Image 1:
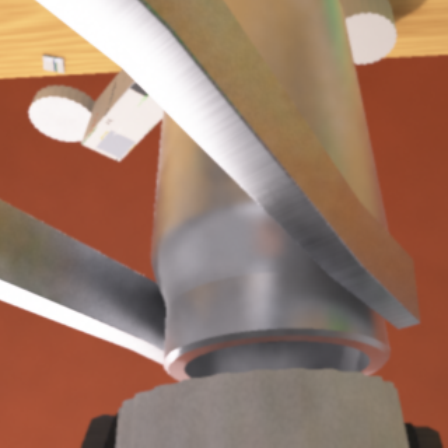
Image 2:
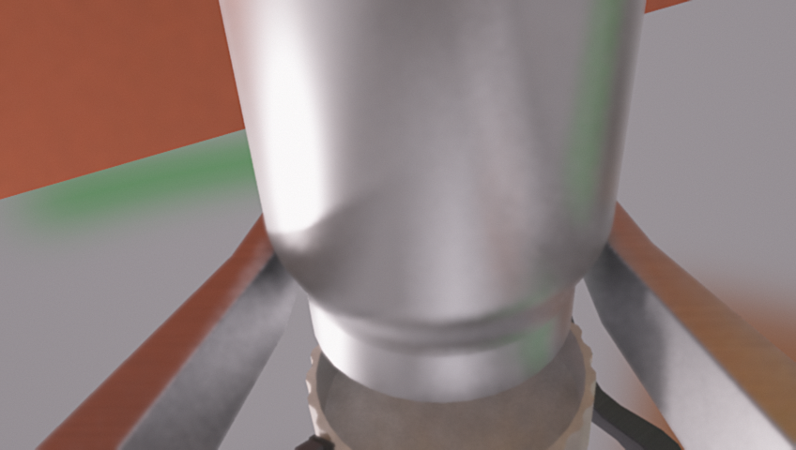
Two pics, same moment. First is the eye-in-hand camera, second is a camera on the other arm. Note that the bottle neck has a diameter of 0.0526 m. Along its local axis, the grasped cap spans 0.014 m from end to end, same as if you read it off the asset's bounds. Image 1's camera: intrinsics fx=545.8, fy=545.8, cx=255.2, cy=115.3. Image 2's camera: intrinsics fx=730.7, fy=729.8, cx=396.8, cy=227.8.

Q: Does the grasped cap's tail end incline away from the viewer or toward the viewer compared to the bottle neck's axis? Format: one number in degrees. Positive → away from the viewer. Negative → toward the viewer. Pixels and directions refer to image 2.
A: 1
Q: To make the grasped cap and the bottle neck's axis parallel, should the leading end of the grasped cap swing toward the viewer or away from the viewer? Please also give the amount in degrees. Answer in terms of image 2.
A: 1° away
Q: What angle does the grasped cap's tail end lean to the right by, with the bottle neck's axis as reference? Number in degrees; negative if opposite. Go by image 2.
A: 2
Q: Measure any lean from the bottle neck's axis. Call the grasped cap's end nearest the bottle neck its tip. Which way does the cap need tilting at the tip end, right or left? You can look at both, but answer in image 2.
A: Right
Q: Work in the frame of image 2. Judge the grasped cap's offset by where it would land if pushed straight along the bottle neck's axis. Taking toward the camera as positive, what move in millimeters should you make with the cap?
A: -8.1 mm
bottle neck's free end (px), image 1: (277, 368)
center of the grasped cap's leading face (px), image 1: (259, 405)
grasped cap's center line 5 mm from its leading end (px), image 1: (260, 432)
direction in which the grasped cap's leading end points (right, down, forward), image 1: [-0.06, -0.78, 0.63]
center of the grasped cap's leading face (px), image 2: (448, 363)
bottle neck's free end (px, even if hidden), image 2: (440, 304)
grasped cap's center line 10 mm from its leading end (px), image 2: (450, 395)
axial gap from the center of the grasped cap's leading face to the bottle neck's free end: 8.9 mm
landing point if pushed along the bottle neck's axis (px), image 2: (447, 332)
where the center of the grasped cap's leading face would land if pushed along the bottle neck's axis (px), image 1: (257, 361)
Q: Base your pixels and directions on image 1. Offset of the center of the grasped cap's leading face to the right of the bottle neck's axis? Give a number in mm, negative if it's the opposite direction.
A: -4.4
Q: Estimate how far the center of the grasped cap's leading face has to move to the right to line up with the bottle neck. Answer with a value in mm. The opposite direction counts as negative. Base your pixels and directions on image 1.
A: 4.4
